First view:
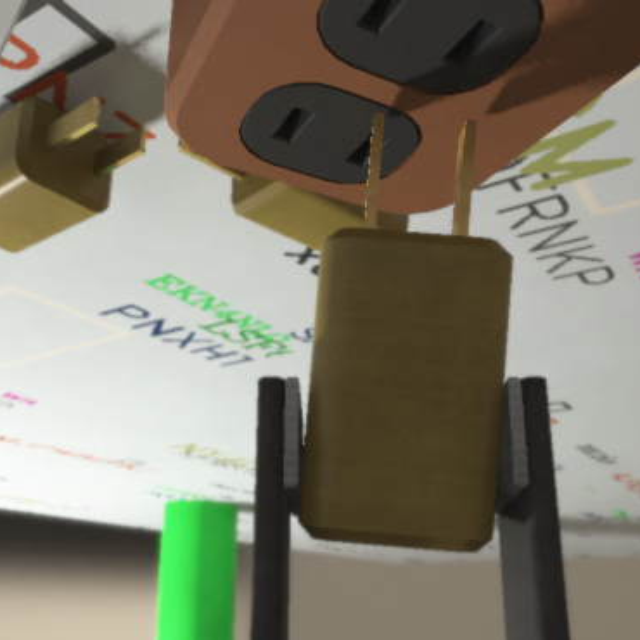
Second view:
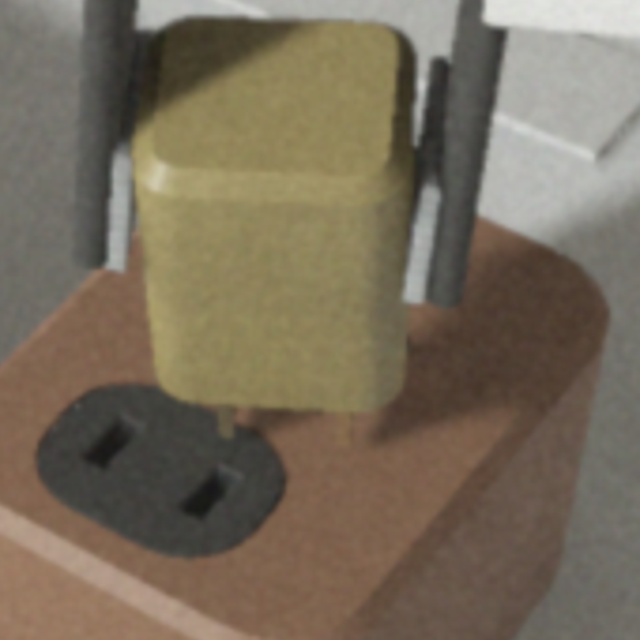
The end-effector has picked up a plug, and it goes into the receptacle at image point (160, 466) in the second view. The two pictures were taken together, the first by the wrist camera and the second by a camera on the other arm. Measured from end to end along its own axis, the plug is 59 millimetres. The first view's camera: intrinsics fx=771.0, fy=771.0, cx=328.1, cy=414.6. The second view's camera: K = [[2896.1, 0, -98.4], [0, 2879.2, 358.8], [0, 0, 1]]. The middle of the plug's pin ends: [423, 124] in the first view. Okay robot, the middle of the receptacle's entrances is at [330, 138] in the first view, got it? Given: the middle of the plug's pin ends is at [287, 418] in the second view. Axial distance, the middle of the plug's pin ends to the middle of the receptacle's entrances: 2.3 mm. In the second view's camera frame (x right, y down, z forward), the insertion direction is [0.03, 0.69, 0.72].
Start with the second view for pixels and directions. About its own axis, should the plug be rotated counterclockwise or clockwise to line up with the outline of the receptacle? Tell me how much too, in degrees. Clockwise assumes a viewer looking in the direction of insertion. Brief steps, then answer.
Across its tip, its midline runs from [222, 414] to [353, 422]
Matched to the receptacle, that would run from [232, 389] to [343, 447]
So it's rolled about 28° counterclockwise
=> 28° clockwise
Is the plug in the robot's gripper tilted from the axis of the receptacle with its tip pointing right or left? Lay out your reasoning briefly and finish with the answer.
Tip at [287, 418]
50 mm back along its center line: [277, 149]
If it were straight, that would be at [320, 72]
The difference has a component of 38.6 px left
At about 10.5 px/mm, that's 38.6 / 10.5 = 3.7 mm
Its rear end leans asin(3.7 / 50) = 4° that way, so its tip points right
=> Right
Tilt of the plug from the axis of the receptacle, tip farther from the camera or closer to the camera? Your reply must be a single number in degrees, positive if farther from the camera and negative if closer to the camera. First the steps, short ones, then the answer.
If it were straight, the plug would be seen about 43° from end-on
It's seen about 31° from end-on
Its rear end leans 43 - 31 = 12° closer to the camera, so its tip points farther from the camera
=> 12
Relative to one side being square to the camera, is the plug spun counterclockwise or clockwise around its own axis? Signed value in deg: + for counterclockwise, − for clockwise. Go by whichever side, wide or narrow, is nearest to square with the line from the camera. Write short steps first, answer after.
Across its tip, its midline runs from [222, 414] to [353, 422]
Square to the camera, that would run from [222, 420] to [353, 415]
So it's rolled about 7° clockwise
=> -7
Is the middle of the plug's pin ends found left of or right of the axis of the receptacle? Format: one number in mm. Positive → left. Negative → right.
-13.3
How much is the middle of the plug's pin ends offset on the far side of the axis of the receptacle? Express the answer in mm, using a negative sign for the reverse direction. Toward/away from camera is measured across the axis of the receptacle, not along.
6.5
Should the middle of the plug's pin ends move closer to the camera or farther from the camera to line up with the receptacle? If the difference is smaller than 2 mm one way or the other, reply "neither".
Closer
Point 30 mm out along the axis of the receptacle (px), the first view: [327, 324]
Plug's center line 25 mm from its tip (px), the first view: [409, 298]
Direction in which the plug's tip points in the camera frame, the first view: [0.08, -1.00, 0.05]
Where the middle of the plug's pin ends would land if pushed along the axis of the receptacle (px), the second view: [286, 431]
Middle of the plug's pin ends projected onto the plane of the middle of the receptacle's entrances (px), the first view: [422, 110]
